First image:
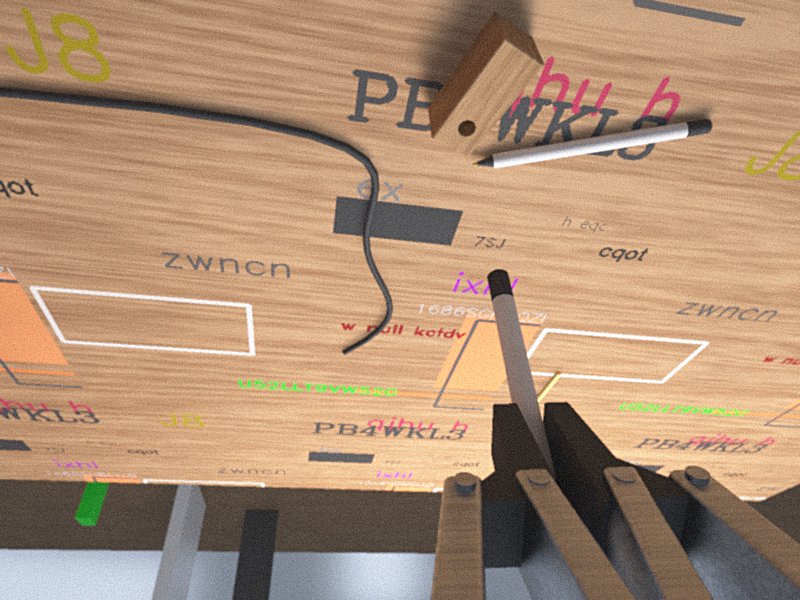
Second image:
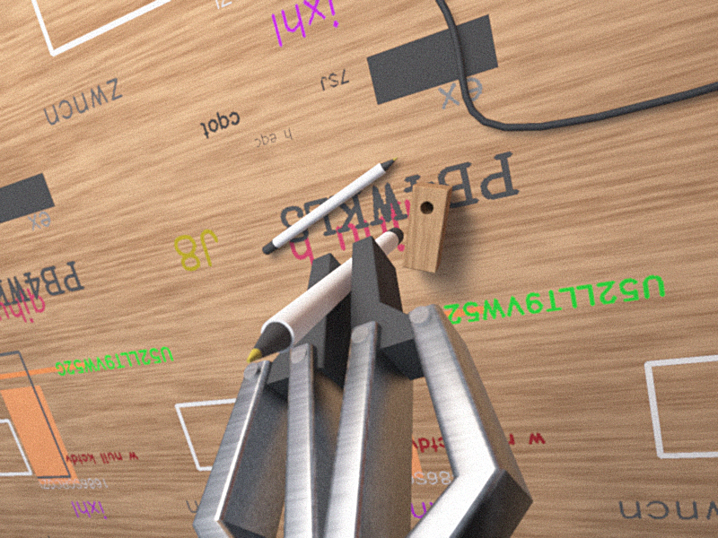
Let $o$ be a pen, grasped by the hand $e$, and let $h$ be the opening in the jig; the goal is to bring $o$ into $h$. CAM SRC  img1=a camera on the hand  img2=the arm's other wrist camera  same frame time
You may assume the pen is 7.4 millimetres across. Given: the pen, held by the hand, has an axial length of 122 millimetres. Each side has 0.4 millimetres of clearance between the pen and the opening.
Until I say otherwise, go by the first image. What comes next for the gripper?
It's lined up and straight, so push it straight in.
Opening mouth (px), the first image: (466, 128)
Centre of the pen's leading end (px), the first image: (497, 274)
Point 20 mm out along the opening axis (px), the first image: (472, 154)
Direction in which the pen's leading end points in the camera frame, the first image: [-0.03, -0.78, 0.63]
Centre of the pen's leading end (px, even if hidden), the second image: (395, 235)
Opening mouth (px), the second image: (427, 208)
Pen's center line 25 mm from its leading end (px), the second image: (381, 247)
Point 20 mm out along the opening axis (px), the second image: (421, 212)
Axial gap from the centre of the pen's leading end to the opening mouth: 89.5 mm
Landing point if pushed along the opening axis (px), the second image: (427, 208)
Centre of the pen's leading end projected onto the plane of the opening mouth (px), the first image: (466, 128)
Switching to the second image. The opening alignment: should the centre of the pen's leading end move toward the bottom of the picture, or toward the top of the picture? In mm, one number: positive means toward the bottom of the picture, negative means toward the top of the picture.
-0.1
